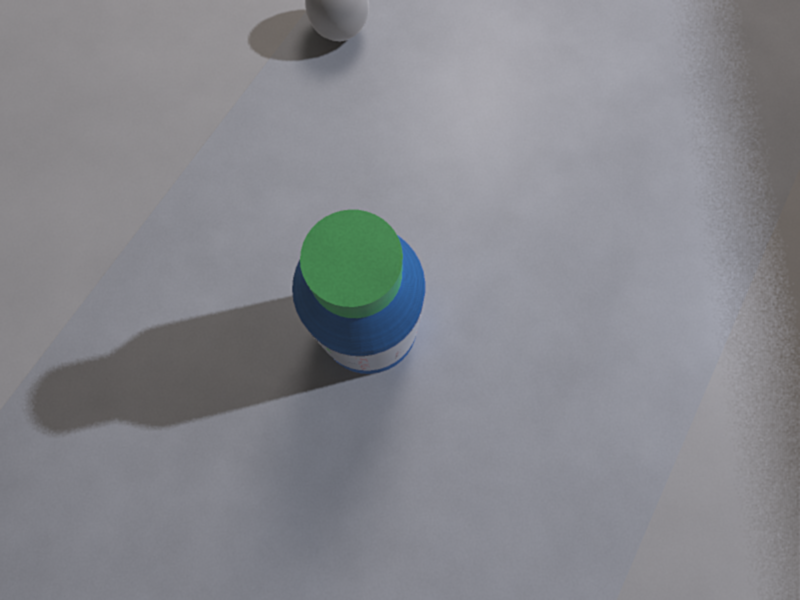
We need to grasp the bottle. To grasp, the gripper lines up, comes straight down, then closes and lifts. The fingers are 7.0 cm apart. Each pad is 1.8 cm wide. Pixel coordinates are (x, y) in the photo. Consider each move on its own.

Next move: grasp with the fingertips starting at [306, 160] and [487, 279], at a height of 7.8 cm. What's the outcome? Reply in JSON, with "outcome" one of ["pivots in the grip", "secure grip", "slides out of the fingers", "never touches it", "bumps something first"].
{"outcome": "slides out of the fingers"}

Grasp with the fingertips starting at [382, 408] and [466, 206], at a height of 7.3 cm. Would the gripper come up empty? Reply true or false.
true

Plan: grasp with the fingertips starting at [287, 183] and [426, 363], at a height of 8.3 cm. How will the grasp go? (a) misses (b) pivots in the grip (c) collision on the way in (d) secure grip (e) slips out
d

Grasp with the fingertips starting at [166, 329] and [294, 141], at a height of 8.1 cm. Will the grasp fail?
Yes

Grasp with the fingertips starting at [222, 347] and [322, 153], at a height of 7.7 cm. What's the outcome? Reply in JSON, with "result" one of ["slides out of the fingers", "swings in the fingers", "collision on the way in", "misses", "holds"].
{"result": "misses"}

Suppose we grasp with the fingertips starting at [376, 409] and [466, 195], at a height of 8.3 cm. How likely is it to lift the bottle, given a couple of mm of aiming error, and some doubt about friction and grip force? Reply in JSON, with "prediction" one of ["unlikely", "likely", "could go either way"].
{"prediction": "unlikely"}

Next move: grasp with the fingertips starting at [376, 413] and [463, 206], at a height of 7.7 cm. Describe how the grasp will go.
It slips out as the fingers close.
